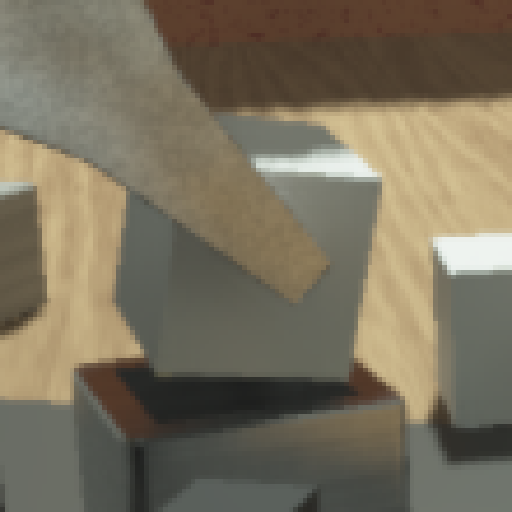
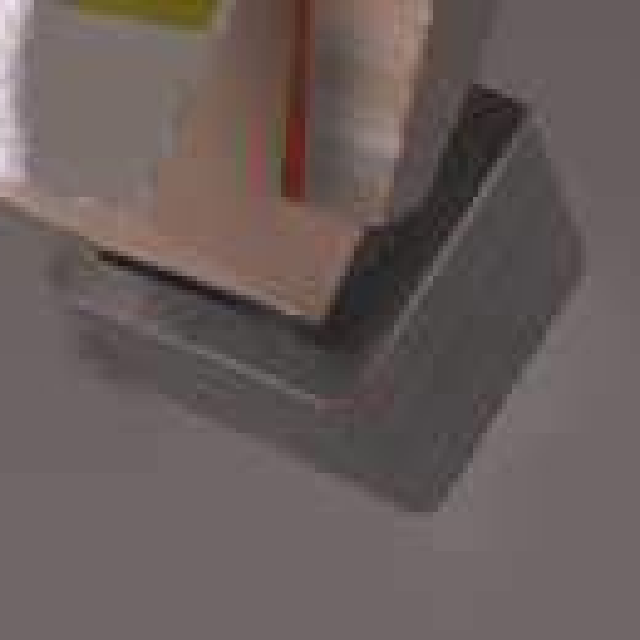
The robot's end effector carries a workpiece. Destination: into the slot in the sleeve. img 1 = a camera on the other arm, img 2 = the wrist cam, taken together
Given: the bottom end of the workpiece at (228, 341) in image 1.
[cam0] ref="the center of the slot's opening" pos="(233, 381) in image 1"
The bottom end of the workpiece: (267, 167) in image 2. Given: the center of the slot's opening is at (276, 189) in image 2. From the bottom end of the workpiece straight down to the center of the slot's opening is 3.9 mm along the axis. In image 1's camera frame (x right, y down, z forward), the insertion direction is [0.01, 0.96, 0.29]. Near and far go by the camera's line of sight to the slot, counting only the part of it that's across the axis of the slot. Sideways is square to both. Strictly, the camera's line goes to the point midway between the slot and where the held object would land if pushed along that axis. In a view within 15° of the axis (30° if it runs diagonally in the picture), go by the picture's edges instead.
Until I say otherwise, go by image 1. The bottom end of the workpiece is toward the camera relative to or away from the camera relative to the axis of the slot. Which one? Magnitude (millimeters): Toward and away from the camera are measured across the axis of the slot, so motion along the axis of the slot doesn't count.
away, 0.9 mm
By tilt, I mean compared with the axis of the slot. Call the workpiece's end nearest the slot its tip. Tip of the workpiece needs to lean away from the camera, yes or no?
No
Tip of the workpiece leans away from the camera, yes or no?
Yes
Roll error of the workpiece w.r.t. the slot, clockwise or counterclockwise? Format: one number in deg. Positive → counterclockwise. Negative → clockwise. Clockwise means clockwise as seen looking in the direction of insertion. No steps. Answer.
0
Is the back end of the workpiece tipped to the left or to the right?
right
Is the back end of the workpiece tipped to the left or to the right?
right
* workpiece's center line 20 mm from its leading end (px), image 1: (257, 150)
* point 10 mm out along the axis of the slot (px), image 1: (226, 285)
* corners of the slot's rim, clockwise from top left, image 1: (111, 369), (301, 344), (360, 394), (156, 424)
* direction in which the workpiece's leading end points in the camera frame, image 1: [-0.20, 0.92, 0.32]
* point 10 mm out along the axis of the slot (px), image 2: (224, 120)
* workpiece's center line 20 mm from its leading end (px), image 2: (88, 51)
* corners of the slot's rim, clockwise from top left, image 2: (229, 50), (466, 126), (327, 349), (97, 258)
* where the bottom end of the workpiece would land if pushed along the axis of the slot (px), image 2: (287, 193)
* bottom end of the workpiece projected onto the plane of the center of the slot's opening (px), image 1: (231, 379)
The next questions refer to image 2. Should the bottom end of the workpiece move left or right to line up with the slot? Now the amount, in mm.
left, 0.5 mm
